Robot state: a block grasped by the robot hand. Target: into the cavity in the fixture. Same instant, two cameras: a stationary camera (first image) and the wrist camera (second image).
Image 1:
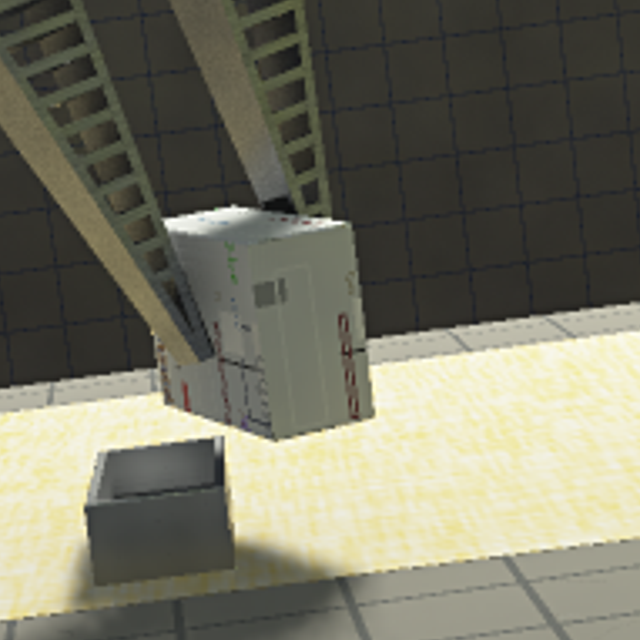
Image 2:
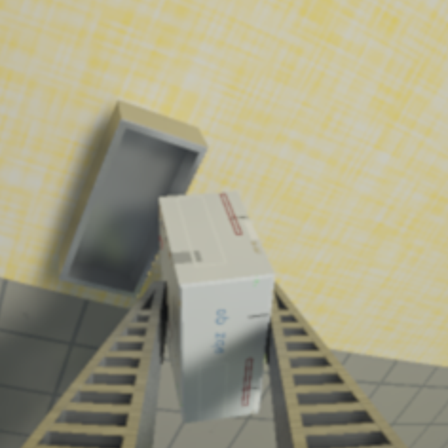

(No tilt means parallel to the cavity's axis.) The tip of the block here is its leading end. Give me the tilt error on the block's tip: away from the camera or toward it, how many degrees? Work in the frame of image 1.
Away from the camera, 3°
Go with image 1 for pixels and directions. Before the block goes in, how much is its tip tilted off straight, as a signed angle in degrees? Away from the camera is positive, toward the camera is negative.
+3°
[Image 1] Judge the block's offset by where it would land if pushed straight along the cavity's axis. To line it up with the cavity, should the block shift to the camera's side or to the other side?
the other side
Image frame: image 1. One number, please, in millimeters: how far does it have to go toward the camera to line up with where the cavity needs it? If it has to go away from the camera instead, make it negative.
-6.2 mm
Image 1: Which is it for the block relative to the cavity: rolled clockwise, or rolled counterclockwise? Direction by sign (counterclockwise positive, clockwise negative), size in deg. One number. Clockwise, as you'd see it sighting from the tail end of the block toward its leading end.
24
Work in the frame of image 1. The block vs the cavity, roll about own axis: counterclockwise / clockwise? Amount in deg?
counterclockwise, 24°
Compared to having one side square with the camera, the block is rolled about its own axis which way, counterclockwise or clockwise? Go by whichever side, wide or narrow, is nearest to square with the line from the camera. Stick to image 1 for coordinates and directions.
counterclockwise
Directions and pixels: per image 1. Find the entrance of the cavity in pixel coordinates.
(157, 468)
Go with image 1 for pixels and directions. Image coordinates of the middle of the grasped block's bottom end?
(265, 412)
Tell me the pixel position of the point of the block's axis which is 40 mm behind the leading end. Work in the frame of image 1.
(241, 231)
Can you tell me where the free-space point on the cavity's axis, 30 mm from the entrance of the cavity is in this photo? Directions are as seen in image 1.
(139, 334)
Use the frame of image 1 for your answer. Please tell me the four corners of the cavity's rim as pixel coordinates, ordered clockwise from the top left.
(107, 451), (213, 437), (213, 486), (94, 501)
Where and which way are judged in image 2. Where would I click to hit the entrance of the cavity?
(129, 217)
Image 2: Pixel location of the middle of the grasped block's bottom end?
(197, 267)
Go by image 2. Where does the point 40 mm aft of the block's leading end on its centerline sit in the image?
(223, 354)
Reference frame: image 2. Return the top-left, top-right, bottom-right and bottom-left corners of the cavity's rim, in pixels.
(125, 127), (199, 152), (133, 293), (66, 276)
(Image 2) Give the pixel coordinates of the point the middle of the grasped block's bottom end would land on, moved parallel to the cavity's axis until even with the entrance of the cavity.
(191, 249)
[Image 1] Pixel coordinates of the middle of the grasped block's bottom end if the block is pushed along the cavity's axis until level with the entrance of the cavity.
(271, 458)
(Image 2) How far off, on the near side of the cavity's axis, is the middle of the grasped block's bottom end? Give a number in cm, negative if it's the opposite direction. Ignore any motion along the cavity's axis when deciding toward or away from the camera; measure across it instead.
-1.91
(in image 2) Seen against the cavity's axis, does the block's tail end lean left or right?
left
